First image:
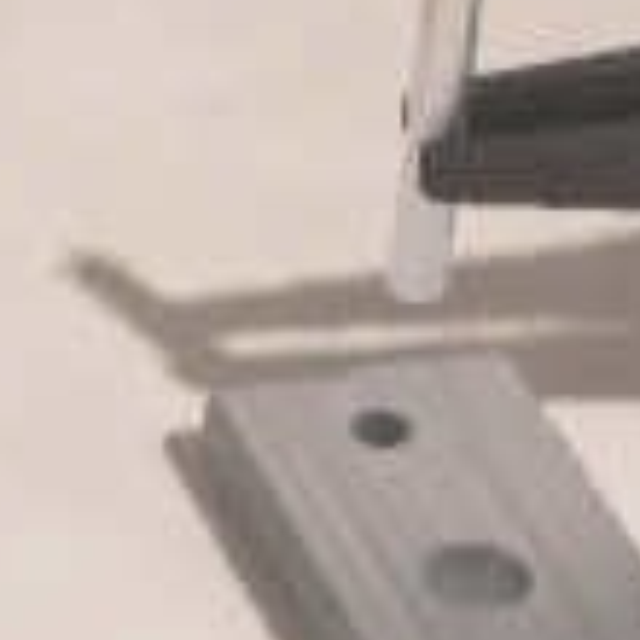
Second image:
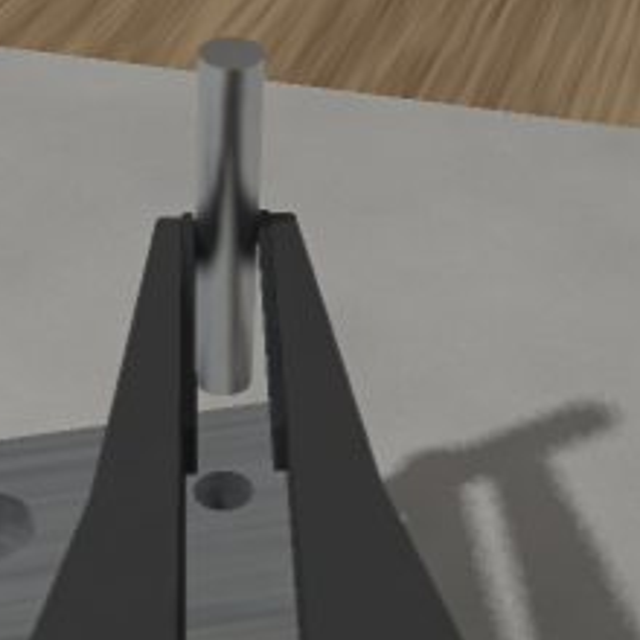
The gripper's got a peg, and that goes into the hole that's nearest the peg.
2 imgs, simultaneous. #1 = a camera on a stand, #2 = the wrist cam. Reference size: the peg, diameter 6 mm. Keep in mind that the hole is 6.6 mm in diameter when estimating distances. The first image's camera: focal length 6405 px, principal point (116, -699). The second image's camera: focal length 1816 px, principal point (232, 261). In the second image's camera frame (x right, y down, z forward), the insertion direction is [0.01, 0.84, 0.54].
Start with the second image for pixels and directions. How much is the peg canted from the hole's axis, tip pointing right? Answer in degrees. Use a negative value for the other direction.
-2
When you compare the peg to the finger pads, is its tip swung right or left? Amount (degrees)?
3° left
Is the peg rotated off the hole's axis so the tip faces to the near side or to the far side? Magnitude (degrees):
3° to the far side
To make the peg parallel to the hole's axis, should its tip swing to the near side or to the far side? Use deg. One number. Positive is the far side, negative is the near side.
-3
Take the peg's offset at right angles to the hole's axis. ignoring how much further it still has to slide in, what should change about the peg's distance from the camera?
make it farther
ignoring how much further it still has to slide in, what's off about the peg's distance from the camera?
it's too close
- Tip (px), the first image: (416, 286)
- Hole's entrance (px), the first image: (380, 429)
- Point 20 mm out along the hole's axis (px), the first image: (392, 263)
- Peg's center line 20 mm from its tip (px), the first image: (437, 113)
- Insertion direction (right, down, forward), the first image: [-0.04, 0.91, 0.42]
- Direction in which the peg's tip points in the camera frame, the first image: [-0.09, 0.92, 0.38]
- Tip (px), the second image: (223, 377)
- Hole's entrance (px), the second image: (223, 490)
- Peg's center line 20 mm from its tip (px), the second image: (227, 213)
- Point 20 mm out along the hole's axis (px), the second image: (221, 338)
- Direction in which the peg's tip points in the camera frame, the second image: [-0.02, 0.81, 0.58]
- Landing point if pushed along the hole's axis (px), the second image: (224, 506)
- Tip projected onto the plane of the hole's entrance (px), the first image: (405, 427)
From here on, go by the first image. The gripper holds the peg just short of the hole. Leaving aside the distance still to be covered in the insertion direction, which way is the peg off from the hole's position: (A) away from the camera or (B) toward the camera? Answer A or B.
A
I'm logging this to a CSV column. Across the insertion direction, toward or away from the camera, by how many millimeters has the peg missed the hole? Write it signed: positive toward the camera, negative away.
-0.6
